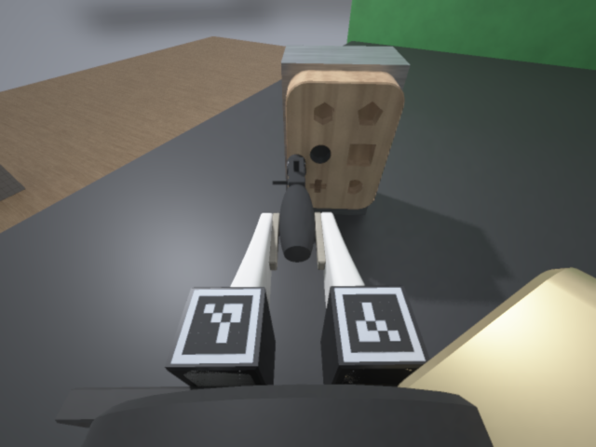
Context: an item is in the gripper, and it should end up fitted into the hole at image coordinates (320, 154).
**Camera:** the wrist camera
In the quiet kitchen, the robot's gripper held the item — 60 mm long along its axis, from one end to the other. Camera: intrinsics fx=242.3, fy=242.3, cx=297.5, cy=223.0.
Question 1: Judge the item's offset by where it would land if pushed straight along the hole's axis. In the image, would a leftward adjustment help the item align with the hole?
No

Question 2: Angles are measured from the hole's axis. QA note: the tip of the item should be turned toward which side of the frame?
Right

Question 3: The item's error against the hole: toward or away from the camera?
Away

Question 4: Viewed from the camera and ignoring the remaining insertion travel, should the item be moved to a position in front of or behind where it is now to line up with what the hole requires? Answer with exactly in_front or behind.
in_front

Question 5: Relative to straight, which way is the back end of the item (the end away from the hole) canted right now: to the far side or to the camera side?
Camera side
